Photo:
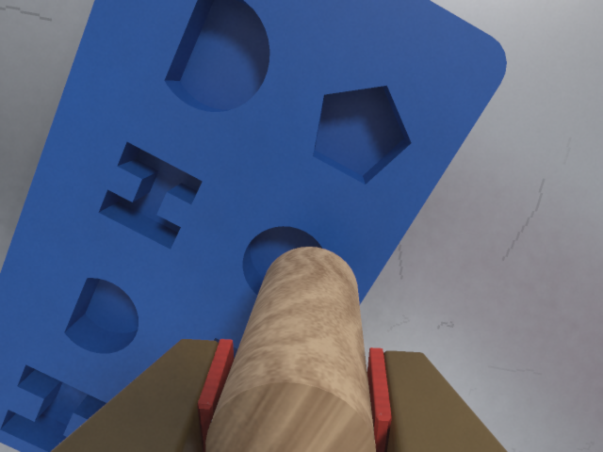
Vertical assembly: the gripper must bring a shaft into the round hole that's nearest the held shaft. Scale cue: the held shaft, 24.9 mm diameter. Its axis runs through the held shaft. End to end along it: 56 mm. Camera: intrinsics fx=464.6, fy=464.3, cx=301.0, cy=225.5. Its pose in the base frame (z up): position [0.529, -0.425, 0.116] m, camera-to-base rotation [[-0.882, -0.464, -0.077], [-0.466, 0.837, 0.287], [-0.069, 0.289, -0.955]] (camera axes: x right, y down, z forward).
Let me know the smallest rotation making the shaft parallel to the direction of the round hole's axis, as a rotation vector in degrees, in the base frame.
[0, 0, 0]

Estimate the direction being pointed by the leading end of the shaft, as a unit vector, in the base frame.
[0.00, 0.00, -1.00]

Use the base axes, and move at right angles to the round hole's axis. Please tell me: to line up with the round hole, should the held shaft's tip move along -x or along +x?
+x

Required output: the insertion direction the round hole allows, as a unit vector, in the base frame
[0.00, 0.00, -1.00]
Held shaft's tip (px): [309, 291]
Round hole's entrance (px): [285, 267]
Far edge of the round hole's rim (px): [277, 305]
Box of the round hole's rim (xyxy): [242, 226, 327, 305]
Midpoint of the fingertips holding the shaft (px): [300, 369]
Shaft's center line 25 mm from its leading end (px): [303, 342]
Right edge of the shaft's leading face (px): [356, 301]
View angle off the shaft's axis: 25°
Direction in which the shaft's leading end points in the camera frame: [0.07, -0.29, 0.95]
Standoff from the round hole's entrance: 15 mm
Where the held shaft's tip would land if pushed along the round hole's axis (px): [312, 269]
